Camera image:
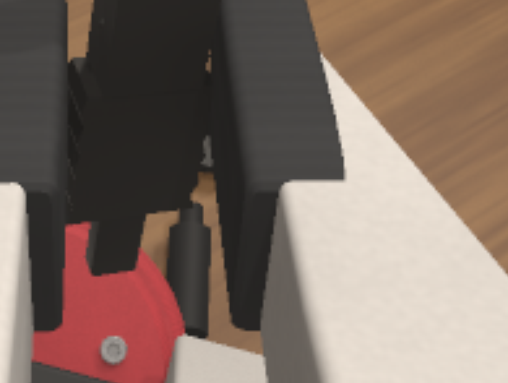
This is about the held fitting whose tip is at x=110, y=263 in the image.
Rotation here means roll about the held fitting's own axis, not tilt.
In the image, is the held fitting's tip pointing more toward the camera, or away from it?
away
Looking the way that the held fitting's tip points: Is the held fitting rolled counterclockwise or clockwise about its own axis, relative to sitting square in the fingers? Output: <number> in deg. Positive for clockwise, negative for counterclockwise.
-15
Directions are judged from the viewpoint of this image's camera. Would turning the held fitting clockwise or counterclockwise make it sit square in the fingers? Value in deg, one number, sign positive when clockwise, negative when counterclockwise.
15
